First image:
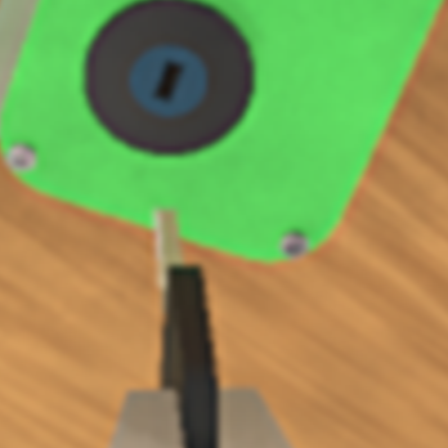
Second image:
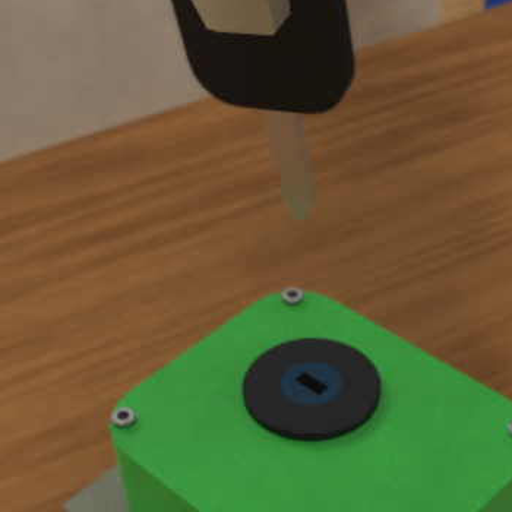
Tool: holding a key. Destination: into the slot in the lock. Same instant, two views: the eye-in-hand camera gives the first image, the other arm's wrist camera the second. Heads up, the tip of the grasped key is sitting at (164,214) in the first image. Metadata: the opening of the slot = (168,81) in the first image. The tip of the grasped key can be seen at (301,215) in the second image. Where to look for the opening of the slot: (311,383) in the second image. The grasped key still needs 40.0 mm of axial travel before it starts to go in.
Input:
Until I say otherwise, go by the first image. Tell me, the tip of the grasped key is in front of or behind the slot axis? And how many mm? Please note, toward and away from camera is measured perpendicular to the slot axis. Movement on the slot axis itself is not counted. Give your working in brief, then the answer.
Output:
The first image: tip at (164,214), slot at (168,81)
The second image: tip at (301,215), slot at (311,383)
Let g be the gap along the axis, d the offset away from the first image's camera, and s the offset to the right in the first image
s ≈ 0.3 mm
In the first image it looks 17.1 mm out along the axis: 0.41 g + 0.91 d = 17.1
In the second image it looks 28.5 mm out along the axis: 0.71 g + 0.31 d - 0.63 s = 28.5
Solving: g = 40.1 mm, d = 0.7 mm
Answer: 0.7 mm behind
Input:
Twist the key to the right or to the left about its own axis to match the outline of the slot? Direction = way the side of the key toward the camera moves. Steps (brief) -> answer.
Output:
Across its tip, its midline runs from (155,214) to (173,214)
Matched to the slot, that would run from (155,212) to (172,216)
So it's rolled about 18° to the left
Answer: Right
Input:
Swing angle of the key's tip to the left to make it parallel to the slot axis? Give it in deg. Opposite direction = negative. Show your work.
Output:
Tip at (164,214)
30 mm back along its center line: (182,377)
If it were straight, that would be at (156,353)
The difference has a component of 27.4 px to the right
At about 9.31 px/mm, that's 27.4 / 9.31 = 2.9 mm
Its back end leans asin(2.9 / 30) = 6° that way, so its tip points to the left
Answer: -6
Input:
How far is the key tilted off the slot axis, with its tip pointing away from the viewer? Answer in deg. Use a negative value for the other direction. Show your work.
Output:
If it were straight, the key would be seen about 30° from end-on
It's seen about 37° from end-on
Its back end leans 37 - 30 = 7° away from the viewer, so its tip points toward the viewer
Answer: -7
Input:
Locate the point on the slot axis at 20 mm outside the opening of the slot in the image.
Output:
(165,138)
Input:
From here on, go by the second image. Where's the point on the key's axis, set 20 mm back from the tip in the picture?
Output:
(279,113)
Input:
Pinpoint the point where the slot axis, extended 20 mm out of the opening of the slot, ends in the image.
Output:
(309,305)
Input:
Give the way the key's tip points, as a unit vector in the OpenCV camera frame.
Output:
[0.21, 0.65, 0.73]
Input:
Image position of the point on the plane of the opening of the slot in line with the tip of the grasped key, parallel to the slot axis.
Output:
(306,383)
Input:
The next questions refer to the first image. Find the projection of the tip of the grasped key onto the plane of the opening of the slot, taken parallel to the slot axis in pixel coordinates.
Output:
(170,86)
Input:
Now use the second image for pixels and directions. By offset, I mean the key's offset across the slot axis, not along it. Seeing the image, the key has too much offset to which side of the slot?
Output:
The left
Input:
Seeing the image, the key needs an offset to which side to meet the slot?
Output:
The right
